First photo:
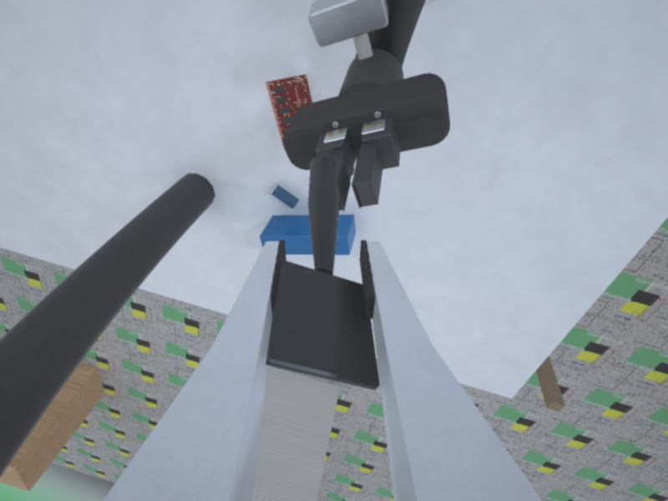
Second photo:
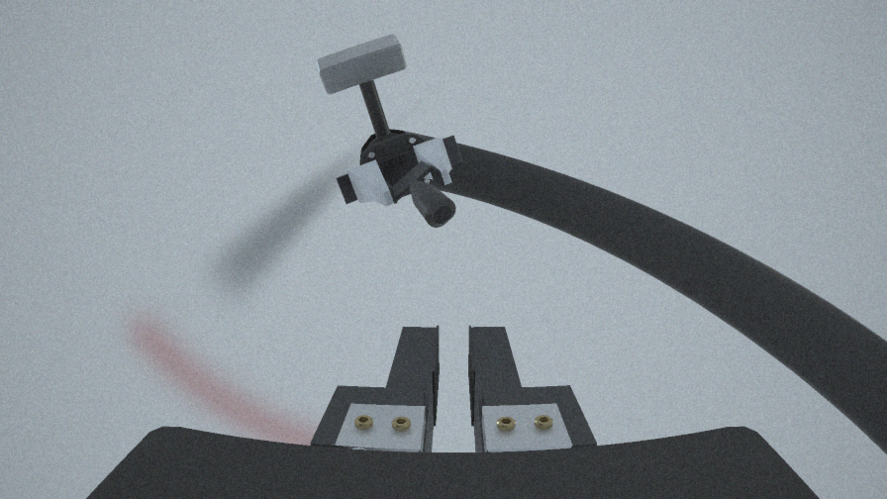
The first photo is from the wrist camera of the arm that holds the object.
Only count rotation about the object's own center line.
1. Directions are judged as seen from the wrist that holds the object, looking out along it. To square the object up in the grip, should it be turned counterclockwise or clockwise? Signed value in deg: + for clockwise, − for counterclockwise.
-21.9

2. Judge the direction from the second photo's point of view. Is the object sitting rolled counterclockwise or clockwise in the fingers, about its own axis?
counterclockwise

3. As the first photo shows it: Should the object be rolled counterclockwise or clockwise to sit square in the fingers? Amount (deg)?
counterclockwise, 21.9°
